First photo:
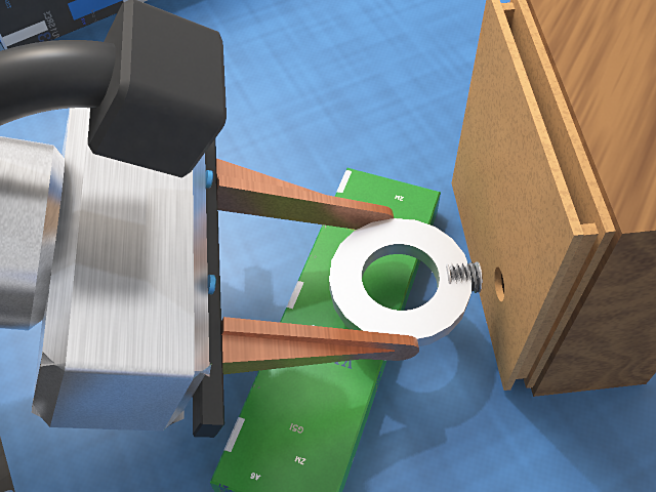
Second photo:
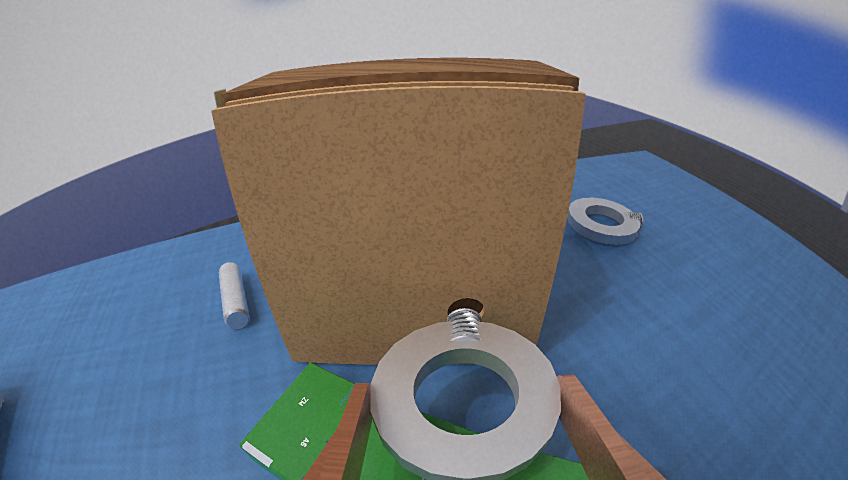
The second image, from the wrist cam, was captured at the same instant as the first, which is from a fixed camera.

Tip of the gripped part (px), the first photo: [479, 277]
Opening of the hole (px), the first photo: [499, 284]
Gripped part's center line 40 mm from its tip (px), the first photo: [350, 283]
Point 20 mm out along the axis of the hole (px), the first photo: [436, 290]
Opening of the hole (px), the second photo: [466, 311]
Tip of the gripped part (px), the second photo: [463, 319]
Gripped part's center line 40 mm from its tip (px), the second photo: [466, 455]
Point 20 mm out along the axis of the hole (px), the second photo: [472, 365]
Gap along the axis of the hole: 0.0066 m
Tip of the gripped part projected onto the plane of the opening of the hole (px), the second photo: [462, 303]
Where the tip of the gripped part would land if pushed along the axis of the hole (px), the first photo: [500, 275]

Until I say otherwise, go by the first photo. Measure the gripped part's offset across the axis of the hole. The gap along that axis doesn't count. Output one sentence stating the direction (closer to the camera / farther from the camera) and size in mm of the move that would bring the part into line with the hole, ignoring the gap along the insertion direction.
Move it 2.3 mm farther from the camera.

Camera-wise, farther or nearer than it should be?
Nearer

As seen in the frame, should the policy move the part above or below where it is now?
Below

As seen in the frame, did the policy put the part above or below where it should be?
Above

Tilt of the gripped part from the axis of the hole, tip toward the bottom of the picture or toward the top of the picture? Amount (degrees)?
Down, 3°

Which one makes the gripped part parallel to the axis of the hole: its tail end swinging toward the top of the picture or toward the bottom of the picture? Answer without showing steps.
Down

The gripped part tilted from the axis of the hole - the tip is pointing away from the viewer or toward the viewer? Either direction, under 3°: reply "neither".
neither
